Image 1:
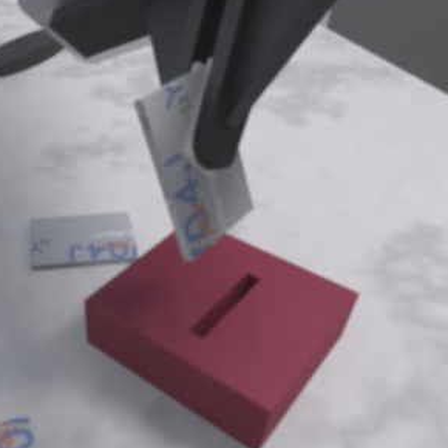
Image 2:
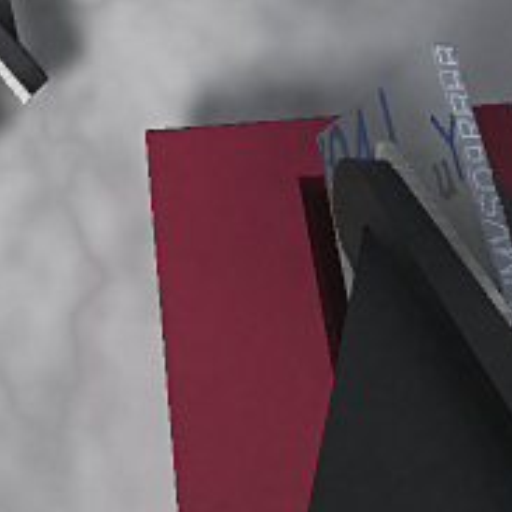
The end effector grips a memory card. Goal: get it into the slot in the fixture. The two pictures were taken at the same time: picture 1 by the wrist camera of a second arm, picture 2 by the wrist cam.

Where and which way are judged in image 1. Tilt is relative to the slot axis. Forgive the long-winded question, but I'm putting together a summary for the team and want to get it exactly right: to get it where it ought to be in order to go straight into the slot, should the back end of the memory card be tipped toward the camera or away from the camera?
Toward

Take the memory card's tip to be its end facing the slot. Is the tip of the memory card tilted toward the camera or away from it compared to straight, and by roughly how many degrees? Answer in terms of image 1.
Toward the camera, 11.4°

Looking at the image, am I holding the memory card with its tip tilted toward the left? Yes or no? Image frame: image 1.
No

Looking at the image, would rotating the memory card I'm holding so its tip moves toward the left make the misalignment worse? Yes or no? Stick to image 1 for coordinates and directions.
No

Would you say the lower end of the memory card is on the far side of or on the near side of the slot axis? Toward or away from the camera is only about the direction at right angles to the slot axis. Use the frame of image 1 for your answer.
Far side
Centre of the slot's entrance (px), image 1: (226, 303)
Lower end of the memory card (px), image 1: (221, 233)
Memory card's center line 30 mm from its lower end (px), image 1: (181, 90)
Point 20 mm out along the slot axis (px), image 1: (239, 234)
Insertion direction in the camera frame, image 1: [0.00, 0.73, 0.68]
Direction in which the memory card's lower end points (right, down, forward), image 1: [0.32, 0.85, 0.42]
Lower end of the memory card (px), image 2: (347, 251)
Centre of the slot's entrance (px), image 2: (332, 285)
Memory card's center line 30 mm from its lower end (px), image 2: (473, 191)
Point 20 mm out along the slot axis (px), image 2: (312, 259)
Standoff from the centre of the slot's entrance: 19 mm
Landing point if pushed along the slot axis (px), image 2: (363, 277)
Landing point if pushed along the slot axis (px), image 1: (211, 298)
